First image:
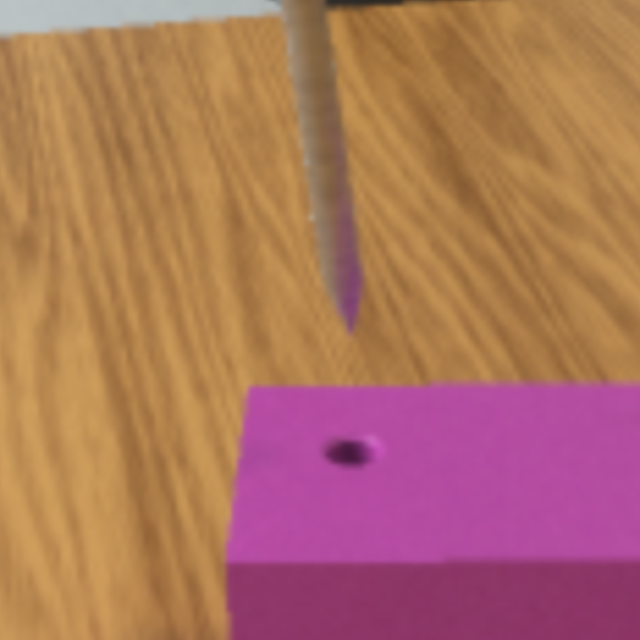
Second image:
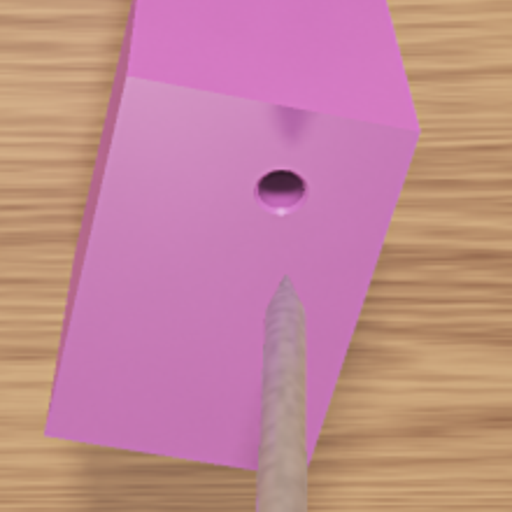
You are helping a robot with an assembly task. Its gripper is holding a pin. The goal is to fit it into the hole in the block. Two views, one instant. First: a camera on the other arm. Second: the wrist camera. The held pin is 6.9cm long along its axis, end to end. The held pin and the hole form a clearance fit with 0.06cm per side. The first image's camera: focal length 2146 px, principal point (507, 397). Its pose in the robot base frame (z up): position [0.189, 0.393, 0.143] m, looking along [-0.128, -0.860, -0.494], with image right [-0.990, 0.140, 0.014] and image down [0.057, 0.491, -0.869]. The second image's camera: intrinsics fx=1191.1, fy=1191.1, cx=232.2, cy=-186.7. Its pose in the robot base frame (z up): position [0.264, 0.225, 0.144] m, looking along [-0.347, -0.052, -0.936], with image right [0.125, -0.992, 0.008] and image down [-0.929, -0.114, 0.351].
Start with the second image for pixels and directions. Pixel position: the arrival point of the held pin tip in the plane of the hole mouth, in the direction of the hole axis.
(280, 193)

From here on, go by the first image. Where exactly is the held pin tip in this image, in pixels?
(350, 332)

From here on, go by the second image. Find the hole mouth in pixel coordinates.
(281, 192)

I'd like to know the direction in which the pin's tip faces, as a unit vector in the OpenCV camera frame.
[0.06, -0.24, 0.97]

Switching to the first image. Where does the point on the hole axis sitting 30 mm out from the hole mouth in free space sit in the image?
(345, 175)

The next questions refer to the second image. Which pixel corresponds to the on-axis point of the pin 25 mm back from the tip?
(282, 462)

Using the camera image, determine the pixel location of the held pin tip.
(286, 277)

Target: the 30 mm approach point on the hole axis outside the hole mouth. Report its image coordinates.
(296, 406)

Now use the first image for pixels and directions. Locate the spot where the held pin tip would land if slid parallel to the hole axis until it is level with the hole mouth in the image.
(353, 450)

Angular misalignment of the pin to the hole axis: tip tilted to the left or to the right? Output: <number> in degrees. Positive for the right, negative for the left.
6

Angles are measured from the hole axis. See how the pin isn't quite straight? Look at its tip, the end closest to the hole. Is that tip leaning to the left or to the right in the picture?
Right

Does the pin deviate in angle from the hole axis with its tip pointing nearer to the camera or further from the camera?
Further

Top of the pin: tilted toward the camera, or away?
Toward

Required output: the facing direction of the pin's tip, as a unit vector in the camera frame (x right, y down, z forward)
[0.08, 0.82, 0.57]

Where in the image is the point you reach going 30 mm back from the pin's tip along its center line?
(310, 52)

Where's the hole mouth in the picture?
(352, 449)
